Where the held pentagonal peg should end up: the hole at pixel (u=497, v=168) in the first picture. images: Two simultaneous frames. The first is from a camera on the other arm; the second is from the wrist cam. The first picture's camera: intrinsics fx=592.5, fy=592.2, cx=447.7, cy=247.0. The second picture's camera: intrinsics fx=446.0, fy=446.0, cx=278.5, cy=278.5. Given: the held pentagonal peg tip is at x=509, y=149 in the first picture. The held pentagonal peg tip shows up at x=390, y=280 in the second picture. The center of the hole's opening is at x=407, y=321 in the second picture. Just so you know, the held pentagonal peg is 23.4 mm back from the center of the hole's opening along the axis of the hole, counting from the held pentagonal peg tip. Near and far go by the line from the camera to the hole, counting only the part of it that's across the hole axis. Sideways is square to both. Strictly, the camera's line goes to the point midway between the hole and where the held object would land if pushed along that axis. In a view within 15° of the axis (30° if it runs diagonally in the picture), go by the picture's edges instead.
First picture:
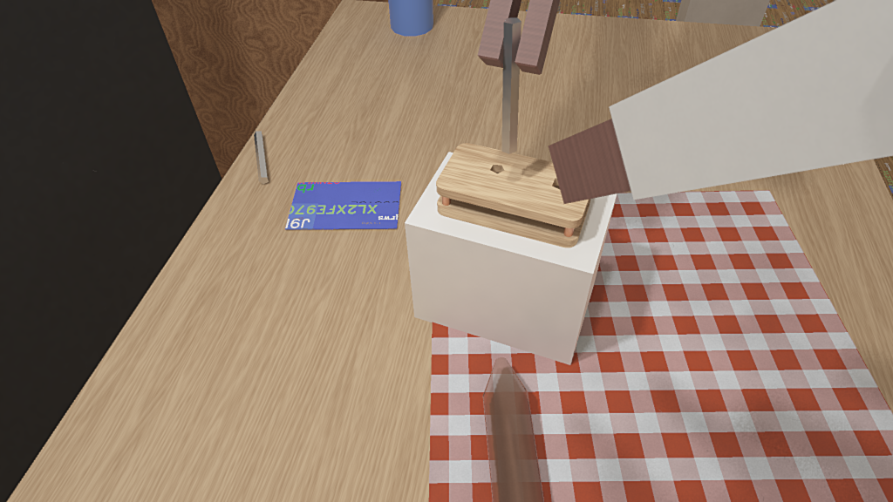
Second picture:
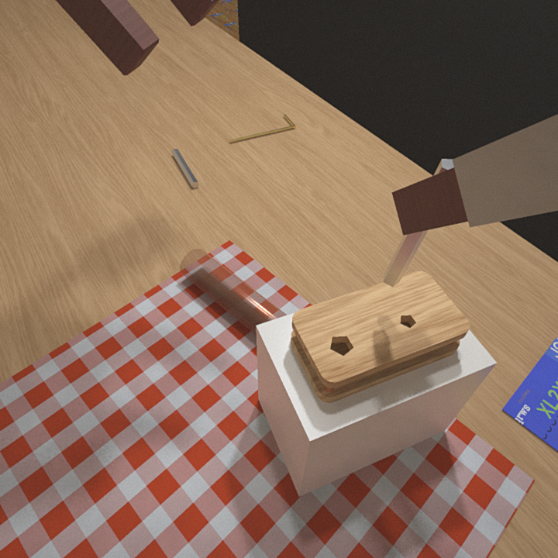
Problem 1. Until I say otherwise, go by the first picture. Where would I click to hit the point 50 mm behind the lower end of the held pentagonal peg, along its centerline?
x=511, y=56
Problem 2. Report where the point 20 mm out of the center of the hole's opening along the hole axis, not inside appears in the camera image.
x=498, y=139
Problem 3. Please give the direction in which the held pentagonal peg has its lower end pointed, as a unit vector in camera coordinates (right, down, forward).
[0.05, 0.75, 0.65]
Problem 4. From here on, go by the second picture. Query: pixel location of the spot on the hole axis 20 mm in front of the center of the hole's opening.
x=418, y=295
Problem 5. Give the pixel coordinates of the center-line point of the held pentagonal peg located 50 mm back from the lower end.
x=432, y=199
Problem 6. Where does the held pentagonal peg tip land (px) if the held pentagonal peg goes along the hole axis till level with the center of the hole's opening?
x=380, y=310
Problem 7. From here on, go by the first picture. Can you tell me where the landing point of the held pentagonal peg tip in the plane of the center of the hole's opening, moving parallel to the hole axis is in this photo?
x=506, y=184
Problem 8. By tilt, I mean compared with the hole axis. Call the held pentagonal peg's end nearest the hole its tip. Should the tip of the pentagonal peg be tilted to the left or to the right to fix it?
The tip should be tilted to the left.
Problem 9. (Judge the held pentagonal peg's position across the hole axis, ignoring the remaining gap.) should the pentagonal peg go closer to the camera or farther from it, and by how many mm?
farther from the camera, 12.6 mm
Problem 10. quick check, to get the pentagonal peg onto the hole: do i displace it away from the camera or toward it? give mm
away from the camera, 12.6 mm
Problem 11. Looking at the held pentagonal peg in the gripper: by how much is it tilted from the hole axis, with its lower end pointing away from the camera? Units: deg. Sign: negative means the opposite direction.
-6
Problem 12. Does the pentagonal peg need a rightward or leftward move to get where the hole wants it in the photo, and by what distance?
Leftward, 5.8 mm
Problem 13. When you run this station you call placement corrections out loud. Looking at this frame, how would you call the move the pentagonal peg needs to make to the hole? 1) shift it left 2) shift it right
1
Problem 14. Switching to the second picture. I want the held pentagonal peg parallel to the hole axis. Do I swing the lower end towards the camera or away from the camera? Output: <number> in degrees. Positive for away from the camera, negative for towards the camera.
-1
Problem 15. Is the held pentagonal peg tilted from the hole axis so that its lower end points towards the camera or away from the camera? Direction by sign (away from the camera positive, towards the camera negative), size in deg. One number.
1
